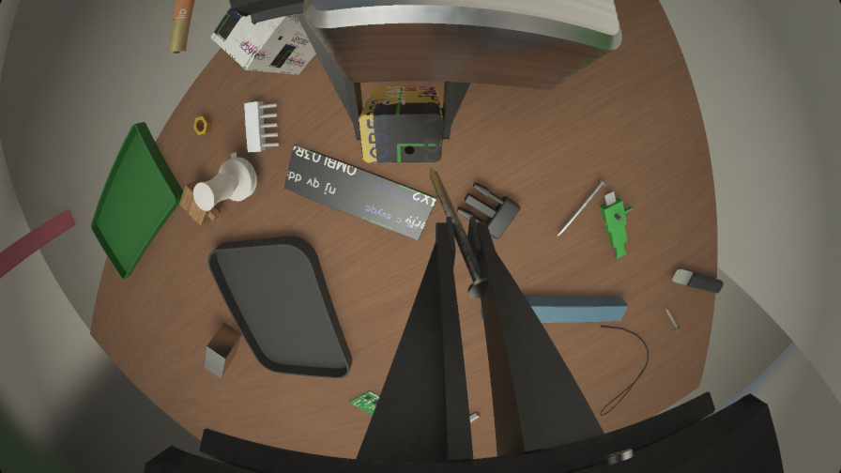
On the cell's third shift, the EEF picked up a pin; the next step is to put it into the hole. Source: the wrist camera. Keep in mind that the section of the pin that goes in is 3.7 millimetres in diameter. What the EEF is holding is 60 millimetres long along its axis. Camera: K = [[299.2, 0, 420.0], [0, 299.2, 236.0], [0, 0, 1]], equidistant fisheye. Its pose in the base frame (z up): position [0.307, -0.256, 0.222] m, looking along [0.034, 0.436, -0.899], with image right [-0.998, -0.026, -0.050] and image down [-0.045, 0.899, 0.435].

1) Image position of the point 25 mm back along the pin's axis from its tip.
(447,205)
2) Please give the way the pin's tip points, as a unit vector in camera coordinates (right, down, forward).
[-0.21, -0.69, 0.69]
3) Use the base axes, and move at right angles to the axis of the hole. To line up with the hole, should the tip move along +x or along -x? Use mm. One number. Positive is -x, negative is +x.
-8.7
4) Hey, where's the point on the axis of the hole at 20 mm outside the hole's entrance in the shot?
(408,174)
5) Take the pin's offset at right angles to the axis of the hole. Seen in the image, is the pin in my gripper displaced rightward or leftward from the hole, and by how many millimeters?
Rightward, 8.7 mm
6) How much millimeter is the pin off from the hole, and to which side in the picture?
8.7 mm to the right
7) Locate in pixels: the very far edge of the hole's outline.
(409,154)
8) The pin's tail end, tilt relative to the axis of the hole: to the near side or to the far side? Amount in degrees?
0.1° to the far side
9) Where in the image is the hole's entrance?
(409,150)
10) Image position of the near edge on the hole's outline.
(409,145)
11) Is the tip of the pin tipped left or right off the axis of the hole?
left
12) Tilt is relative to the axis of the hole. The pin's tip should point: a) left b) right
b
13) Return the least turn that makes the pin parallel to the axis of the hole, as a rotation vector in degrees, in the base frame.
[0, 11, -4]
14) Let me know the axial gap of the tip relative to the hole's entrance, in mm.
14.4
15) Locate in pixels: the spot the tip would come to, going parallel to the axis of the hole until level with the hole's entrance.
(429,150)
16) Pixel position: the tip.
(430,167)
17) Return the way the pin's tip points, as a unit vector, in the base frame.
[0.26, -0.32, -0.91]
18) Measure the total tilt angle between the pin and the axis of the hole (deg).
11.4
